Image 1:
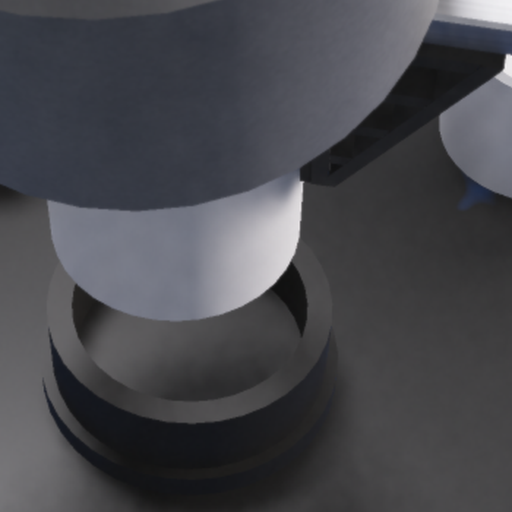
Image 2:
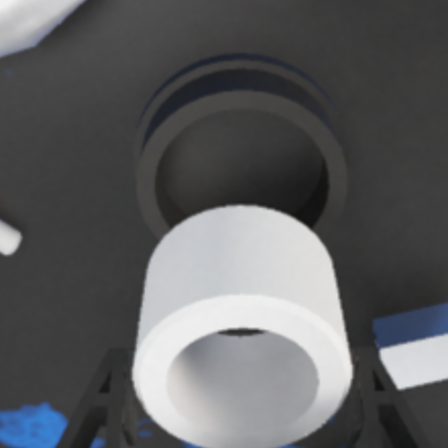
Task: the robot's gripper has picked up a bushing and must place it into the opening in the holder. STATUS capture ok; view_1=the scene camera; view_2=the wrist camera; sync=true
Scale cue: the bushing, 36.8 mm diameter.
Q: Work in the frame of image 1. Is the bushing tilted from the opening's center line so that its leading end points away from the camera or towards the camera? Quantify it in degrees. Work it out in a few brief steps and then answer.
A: If it were straight, the bushing would be seen about 40° from end-on
It's seen about 41° from end-on
Its rear end leans 41 - 40 = 1° away from the camera, so its leading end points towards the camera
So: 1 degree towards
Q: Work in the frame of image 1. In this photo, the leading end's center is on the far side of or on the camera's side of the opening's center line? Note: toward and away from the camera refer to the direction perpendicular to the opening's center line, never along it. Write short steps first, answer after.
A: Image 1: leading end at (175, 221), opening at (190, 303)
Image 2: leading end at (240, 286), opening at (242, 188)
Let g be the gap along the axis, d the offset away from image 1's camera, and s the offset to the right in image 1
s ≈ -2.2 mm
In image 1 it looks 12.1 mm out along the axis: 0.61 g + 0.79 d + 0.01 s = 12.1
In image 2 it looks 19.1 mm out along the axis: 0.49 g - 0.87 d - 0.1 s = 19.1
Solving: g = 27.7 mm, d = -6.1 mm
So: Camera's side
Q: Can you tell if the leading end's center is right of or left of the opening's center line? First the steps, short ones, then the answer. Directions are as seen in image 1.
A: Leading end at (175, 221), opening at (190, 303)
Gap along the axis ≈ 27.8 mm
Pushed straight in, it lands at (176, 333)
Its miss has a component of 13.6 px left
Scale that way ≈ 6.11 px/mm
Offset = 13.6 / 6.11 = 2.2 mm
So: Left
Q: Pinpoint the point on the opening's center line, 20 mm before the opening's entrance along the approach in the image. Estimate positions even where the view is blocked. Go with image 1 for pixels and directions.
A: (190, 224)
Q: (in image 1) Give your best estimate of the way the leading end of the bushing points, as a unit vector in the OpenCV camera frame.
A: [-0.03, 0.51, 0.86]
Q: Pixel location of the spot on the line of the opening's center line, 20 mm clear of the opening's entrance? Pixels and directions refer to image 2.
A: (245, 237)
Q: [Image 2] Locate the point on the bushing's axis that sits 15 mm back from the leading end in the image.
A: (241, 337)
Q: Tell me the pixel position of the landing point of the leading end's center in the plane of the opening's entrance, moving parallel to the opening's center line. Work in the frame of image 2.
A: (237, 213)
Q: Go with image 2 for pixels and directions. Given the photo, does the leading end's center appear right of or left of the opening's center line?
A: Left
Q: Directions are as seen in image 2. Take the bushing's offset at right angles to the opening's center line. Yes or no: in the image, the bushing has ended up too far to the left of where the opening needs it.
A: Yes
